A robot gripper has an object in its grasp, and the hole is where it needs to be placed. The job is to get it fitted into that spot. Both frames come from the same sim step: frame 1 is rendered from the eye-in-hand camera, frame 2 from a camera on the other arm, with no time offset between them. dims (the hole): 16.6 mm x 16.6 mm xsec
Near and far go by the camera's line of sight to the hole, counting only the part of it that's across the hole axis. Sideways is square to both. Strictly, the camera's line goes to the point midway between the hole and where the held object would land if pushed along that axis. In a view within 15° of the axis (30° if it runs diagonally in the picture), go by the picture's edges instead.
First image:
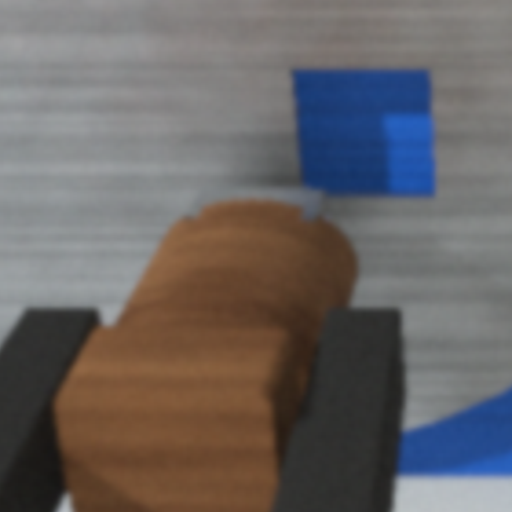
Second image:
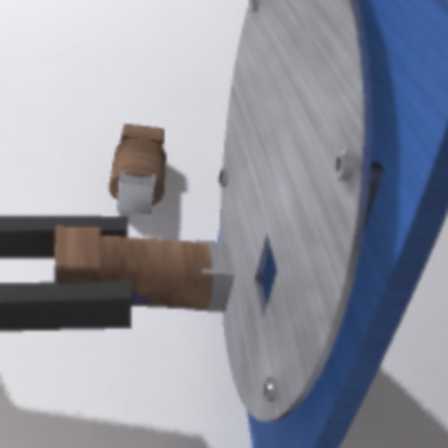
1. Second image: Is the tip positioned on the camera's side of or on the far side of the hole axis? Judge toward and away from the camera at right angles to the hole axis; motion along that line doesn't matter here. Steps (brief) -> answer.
The second image: tip at (227,277), hole at (265,275)
The first image: tip at (268,241), hole at (364,134)
Let g be the gap along the axis, d the offset away from the second image's camera, and s the offset downward in the second image
s ≈ 1.5 mm
In the second image it looks 11.1 mm out along the axis: 0.96 g + 0.26 d = 11.1
In the first image it looks 16.3 mm out along the axis: 0.37 g + 0.81 d + 0.45 s = 16.3
Solving: g = 7.2 mm, d = 16.0 mm
Final answer: far side
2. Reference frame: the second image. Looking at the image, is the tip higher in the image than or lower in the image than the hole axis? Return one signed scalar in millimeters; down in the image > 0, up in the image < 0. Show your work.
Tip at (227,277), hole at (265,275)
Gap along the axis ≈ 7.2 mm
Pushed straight in, it lands at (250,279)
Its miss has a component of 5.5 px down in the image
Scale that way ≈ 3.57 px/mm
Offset = 5.5 / 3.57 = 1.5 mm
Final answer: 1.5
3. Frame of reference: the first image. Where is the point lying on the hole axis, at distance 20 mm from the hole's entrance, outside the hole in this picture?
(341,197)
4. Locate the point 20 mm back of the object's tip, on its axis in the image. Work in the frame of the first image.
(235,318)
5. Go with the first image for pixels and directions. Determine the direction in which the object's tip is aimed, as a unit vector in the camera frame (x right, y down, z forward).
[-0.01, -0.45, 0.89]
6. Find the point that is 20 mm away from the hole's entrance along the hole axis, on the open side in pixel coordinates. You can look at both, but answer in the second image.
(193,269)
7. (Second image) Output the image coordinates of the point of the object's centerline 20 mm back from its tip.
(159,272)
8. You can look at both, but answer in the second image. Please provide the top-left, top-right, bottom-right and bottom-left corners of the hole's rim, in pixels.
(266,232), (277,270), (263,318), (254,278)
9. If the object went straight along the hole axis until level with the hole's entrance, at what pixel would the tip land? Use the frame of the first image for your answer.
(279,217)
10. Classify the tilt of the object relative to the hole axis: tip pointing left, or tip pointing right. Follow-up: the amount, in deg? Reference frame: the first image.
1 degree left
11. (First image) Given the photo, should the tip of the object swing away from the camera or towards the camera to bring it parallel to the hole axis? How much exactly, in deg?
0 degrees
